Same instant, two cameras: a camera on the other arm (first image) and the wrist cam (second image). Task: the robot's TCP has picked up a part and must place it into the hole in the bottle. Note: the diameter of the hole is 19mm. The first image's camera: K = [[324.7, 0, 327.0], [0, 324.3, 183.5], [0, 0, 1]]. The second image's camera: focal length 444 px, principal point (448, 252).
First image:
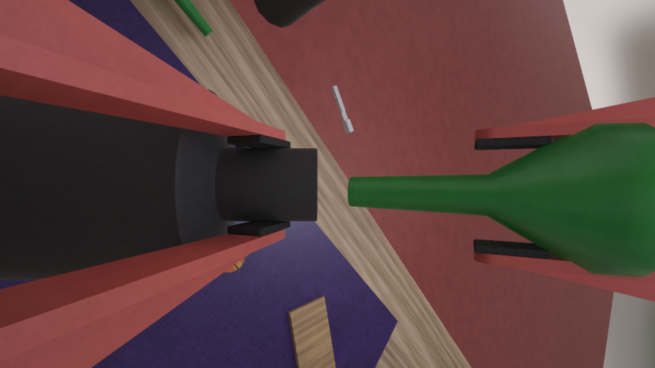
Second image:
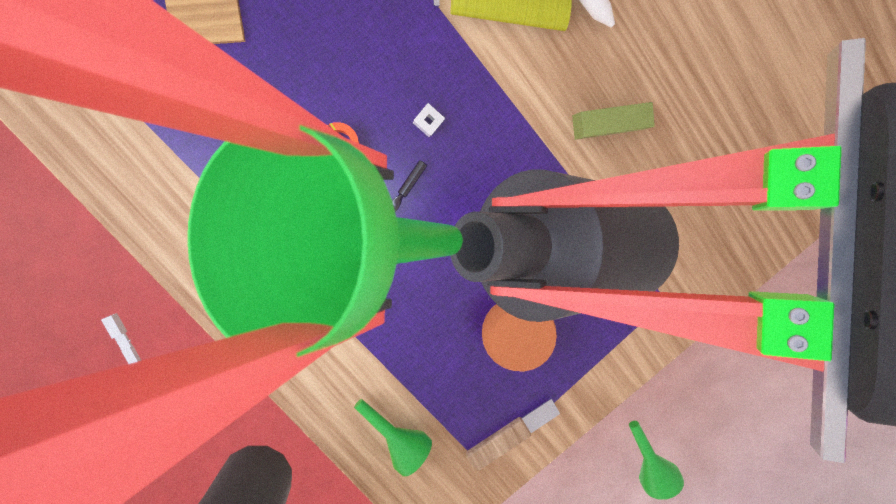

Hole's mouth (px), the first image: (317, 184)
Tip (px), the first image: (351, 191)
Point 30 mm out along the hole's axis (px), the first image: (401, 185)
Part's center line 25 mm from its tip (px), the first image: (423, 193)
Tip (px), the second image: (448, 240)
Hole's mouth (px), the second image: (474, 246)
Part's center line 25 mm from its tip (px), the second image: (413, 240)
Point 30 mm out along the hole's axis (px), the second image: (411, 247)
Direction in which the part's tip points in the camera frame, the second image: [0.41, -0.03, 0.91]
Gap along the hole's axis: 12 mm
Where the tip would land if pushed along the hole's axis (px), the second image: (471, 240)
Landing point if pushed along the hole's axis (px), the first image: (317, 191)

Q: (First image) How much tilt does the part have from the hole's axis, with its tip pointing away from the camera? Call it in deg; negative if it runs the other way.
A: 20

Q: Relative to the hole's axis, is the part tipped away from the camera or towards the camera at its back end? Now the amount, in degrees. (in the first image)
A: 20 deg towards

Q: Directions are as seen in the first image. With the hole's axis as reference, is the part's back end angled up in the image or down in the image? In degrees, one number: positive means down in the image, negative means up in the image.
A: 1

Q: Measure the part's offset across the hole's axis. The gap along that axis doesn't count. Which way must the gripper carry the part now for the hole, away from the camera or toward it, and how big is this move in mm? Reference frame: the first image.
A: Toward the camera, 1 mm.
